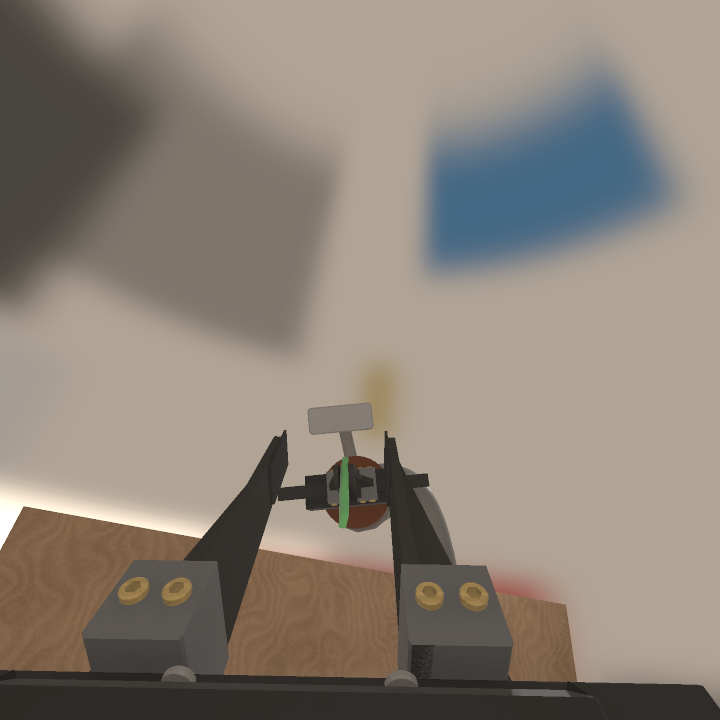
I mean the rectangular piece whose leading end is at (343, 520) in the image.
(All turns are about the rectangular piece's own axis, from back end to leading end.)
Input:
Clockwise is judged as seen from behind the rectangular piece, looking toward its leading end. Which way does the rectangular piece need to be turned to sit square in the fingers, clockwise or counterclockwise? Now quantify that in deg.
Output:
clockwise, 18°

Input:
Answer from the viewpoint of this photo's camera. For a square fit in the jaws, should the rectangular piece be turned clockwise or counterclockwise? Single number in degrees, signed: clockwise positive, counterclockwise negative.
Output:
-18

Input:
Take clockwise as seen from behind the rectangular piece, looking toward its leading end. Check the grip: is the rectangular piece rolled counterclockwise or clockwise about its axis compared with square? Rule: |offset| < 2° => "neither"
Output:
counterclockwise

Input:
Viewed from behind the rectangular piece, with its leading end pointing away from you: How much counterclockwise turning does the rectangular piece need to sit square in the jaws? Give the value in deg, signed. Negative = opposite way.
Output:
-18
